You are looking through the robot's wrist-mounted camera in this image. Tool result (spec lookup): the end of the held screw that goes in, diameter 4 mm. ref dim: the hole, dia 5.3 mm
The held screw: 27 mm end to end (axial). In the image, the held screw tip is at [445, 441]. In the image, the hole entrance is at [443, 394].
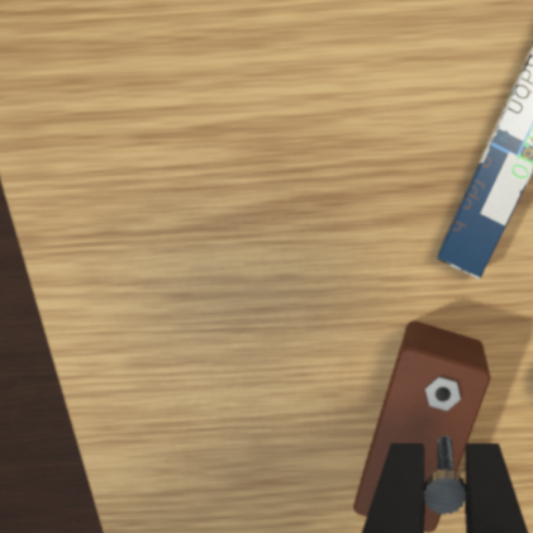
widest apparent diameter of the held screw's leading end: 14 px
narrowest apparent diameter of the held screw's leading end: 13 px
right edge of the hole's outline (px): [451, 394]
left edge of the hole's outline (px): [434, 394]
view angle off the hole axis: 21 degrees
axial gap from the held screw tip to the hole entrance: 33.9 mm
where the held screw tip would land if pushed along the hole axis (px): [445, 395]

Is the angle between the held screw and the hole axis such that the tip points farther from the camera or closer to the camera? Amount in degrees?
0 degrees

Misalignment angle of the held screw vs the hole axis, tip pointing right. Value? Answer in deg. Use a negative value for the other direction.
0

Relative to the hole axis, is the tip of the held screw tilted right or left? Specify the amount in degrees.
0 degrees

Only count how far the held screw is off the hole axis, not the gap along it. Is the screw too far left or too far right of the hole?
right

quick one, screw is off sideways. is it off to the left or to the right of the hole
to the right
